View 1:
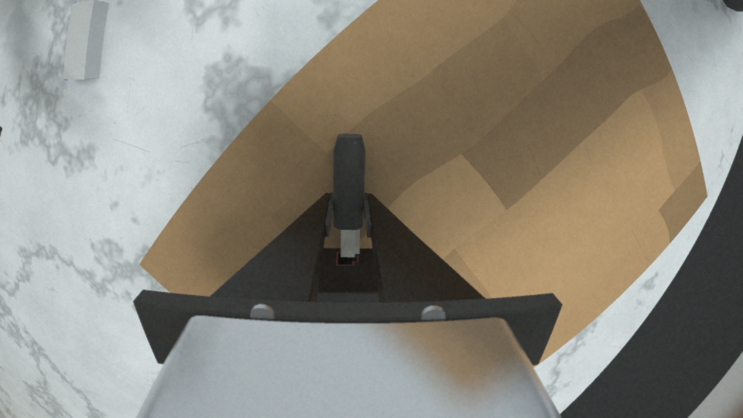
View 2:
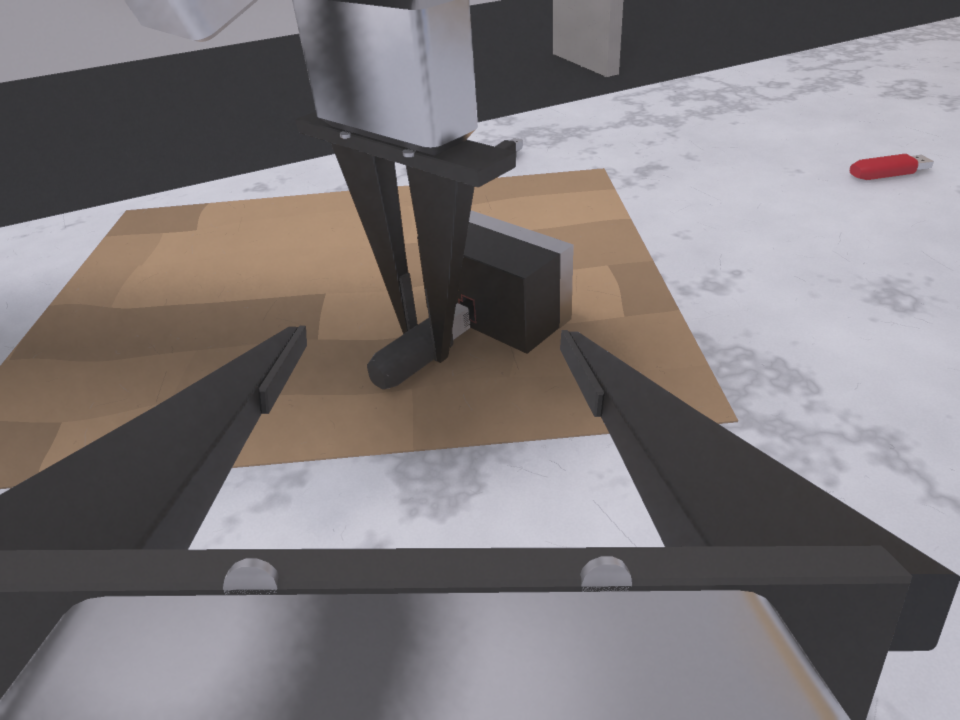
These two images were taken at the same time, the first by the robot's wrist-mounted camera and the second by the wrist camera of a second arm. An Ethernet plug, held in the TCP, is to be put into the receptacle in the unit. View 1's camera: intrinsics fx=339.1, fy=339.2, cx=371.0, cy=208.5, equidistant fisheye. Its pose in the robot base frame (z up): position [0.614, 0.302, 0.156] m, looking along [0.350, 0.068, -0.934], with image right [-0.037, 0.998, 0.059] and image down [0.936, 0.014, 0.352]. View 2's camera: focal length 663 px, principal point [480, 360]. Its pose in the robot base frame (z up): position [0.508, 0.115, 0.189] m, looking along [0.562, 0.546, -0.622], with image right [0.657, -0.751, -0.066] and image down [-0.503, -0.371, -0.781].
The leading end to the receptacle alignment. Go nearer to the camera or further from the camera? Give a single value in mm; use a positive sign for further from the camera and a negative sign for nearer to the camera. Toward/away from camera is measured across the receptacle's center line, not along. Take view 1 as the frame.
-3
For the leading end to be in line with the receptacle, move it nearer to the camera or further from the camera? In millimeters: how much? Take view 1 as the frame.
3 mm nearer
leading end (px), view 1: [348, 251]
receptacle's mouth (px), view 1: [345, 258]
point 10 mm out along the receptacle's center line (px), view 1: [345, 240]
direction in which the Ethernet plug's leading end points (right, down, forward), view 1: [-0.04, 0.94, 0.35]
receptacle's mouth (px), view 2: [468, 308]
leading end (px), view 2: [464, 315]
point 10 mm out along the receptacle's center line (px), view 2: [454, 318]
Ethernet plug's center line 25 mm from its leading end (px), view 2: [427, 340]
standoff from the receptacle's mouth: 2 mm
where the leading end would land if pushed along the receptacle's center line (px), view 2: [467, 313]
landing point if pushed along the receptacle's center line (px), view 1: [347, 255]
